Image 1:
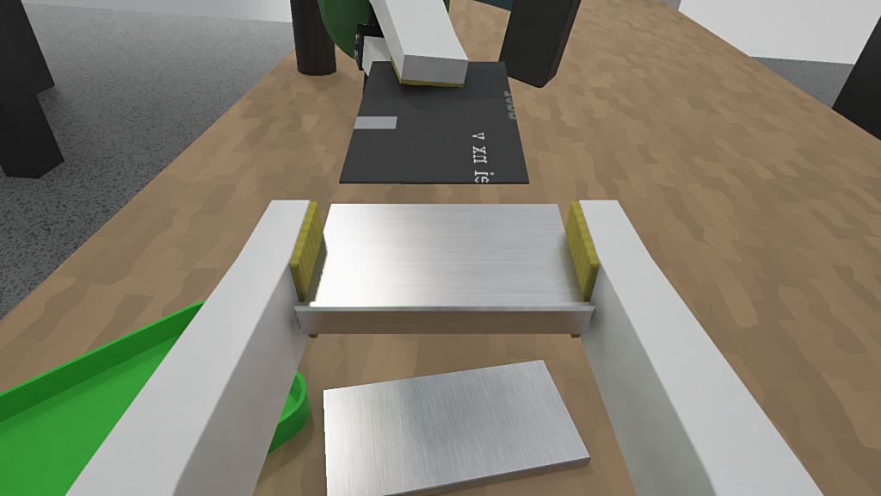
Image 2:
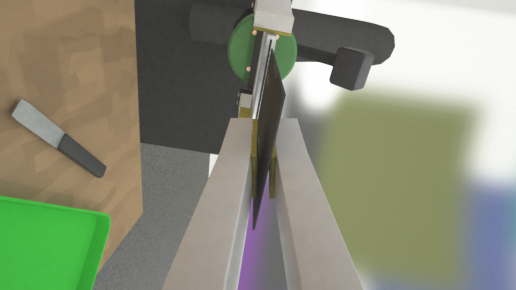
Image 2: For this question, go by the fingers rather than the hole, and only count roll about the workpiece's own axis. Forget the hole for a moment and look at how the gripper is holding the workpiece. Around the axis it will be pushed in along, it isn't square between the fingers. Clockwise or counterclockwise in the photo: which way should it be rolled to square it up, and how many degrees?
counterclockwise, 10.3 degrees
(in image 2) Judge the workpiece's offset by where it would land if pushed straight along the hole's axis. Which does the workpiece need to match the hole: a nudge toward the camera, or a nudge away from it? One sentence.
It needs a nudge toward the camera.
